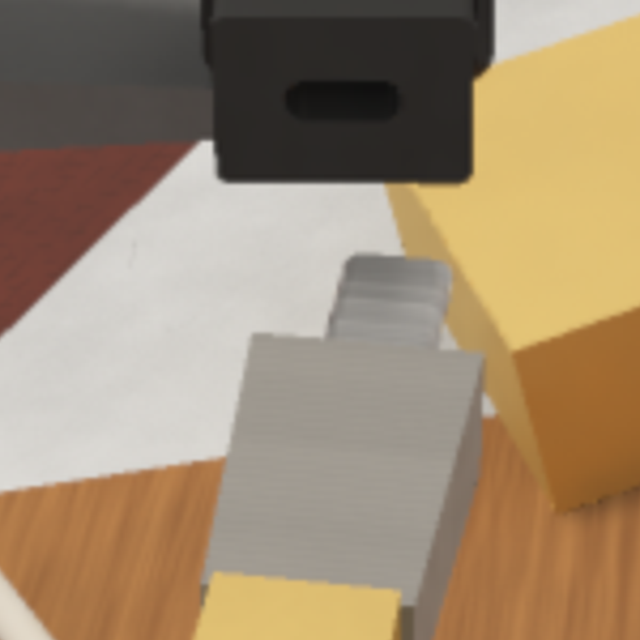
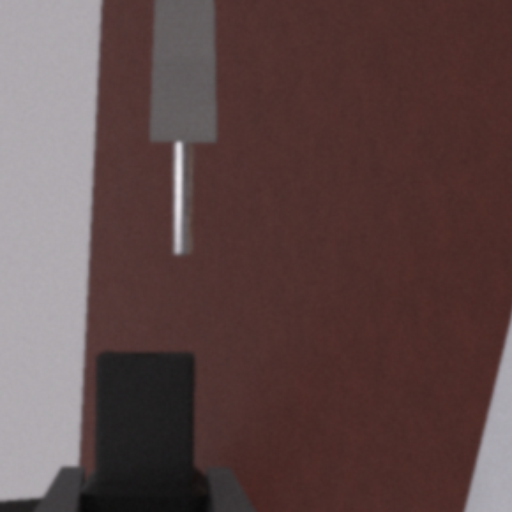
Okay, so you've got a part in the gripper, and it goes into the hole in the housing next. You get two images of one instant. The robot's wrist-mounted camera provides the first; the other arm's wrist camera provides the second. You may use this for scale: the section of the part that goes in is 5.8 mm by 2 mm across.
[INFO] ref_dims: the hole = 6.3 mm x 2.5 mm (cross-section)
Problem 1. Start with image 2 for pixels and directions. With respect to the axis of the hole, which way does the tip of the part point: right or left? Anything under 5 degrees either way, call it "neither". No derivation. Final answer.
neither
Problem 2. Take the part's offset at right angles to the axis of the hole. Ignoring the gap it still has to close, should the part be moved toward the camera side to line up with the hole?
Yes
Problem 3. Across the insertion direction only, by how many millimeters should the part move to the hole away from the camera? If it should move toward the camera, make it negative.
-3.0 mm
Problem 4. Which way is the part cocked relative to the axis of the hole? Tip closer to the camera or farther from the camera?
farther
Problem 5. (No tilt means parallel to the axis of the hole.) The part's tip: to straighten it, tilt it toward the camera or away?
Toward, by 7°.
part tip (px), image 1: (398, 271)
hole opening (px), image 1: (343, 102)
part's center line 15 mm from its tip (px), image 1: (357, 439)
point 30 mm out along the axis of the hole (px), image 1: (330, 422)
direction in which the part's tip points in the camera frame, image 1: [0.16, -0.46, 0.87]
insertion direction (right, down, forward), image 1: [0.04, -0.47, 0.88]
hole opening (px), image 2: (146, 354)
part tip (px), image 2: (182, 252)
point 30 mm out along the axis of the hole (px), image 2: (149, 71)
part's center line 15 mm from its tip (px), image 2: (184, 111)
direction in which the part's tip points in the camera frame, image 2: [-0.01, 0.98, 0.21]
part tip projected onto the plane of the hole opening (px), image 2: (181, 353)
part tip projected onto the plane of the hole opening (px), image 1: (399, 162)
